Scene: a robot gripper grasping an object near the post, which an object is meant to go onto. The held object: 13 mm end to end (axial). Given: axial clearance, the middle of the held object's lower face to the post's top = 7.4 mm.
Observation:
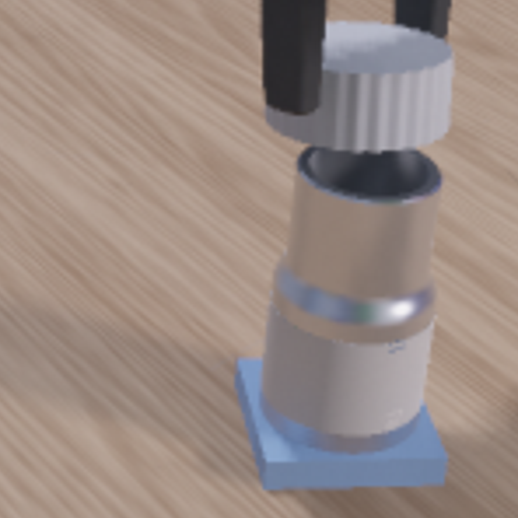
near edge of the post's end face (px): (366, 200)
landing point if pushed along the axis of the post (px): (351, 159)
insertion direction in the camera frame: [-0.09, 0.90, 0.42]
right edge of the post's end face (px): (440, 176)
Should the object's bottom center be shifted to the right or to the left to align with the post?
right
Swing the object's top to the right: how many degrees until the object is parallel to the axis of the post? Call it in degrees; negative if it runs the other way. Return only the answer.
4
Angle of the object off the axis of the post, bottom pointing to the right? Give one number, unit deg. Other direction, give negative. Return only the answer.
4
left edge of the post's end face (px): (299, 158)
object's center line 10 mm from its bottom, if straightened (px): (363, 68)
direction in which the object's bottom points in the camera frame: [-0.03, 0.95, 0.30]
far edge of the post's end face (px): (373, 137)
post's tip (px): (369, 167)
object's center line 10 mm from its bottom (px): (359, 65)
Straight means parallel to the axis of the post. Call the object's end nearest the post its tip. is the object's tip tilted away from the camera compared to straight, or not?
no
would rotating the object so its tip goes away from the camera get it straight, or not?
yes
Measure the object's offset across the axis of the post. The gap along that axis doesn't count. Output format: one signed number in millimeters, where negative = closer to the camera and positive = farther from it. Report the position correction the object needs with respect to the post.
-2.0
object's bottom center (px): (356, 121)
